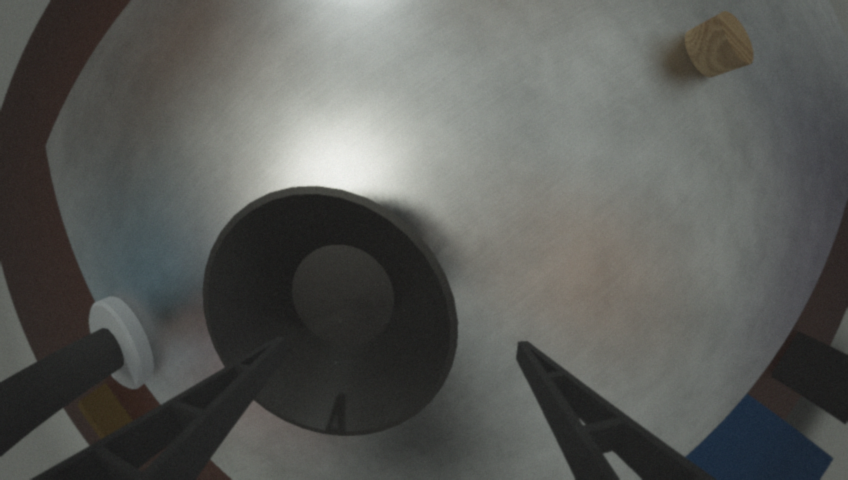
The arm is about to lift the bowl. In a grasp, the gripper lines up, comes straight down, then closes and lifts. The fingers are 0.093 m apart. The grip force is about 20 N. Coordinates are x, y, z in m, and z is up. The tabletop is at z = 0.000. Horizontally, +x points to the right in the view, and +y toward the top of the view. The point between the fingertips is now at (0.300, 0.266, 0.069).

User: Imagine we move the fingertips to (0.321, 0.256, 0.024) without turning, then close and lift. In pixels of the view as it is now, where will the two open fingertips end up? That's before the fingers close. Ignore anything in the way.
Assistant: (358, 328) and (530, 326)

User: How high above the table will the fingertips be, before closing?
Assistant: 0.024 m

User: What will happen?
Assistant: It swings in the fingers, since they grip too far from its center of mass.

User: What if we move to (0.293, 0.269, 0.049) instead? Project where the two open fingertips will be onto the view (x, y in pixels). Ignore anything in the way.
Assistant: (289, 321) and (490, 325)

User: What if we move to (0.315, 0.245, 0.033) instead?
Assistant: (346, 353) and (522, 352)
